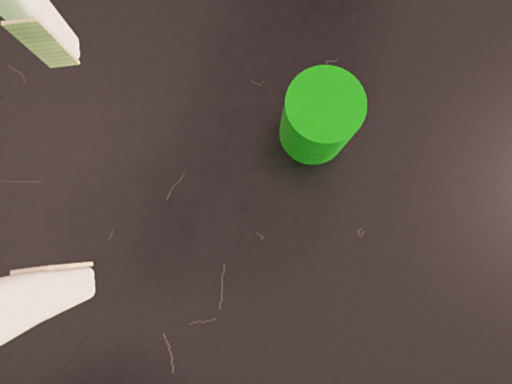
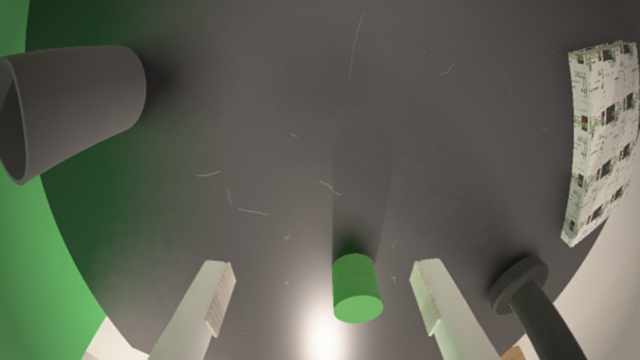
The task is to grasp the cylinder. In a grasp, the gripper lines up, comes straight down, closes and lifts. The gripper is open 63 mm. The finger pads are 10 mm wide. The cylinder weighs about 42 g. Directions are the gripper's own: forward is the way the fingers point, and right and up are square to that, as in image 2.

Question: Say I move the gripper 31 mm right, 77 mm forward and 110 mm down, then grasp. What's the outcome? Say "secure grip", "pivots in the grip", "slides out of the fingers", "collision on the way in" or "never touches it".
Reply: slides out of the fingers
